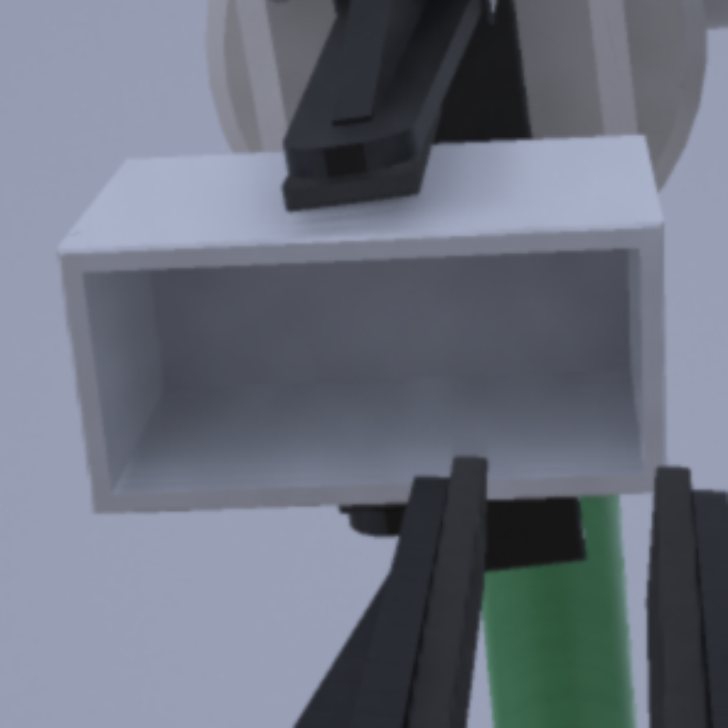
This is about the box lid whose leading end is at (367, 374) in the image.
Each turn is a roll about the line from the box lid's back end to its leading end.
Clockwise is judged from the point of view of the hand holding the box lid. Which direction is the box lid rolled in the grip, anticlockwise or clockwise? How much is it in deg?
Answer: 5° anticlockwise
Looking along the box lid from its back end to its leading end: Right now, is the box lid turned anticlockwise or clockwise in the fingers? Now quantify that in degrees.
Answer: 5° anticlockwise
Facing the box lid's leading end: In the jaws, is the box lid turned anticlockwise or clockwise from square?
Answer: Clockwise
